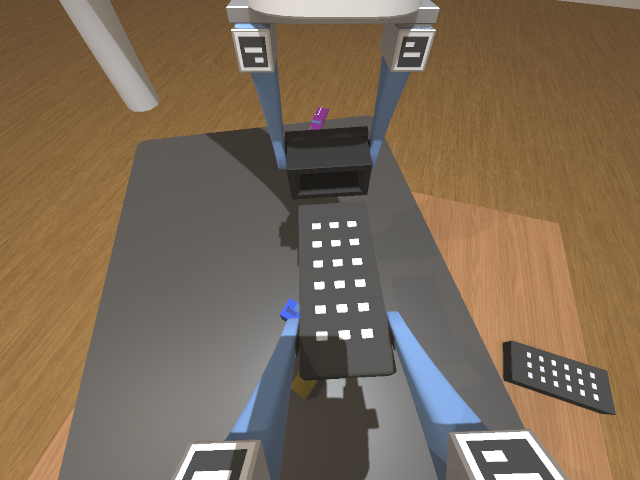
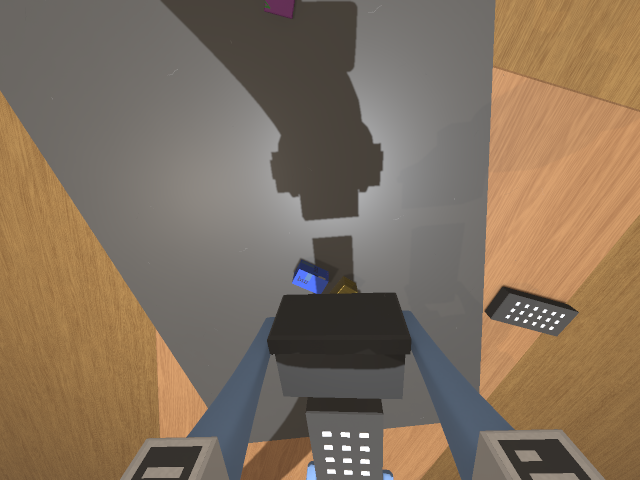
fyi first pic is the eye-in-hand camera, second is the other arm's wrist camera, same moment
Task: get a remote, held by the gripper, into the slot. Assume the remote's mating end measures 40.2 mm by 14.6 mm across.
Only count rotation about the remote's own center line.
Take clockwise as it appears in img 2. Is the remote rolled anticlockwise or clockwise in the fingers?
anticlockwise

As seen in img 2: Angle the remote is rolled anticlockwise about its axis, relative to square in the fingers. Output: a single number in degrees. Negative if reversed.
3.3
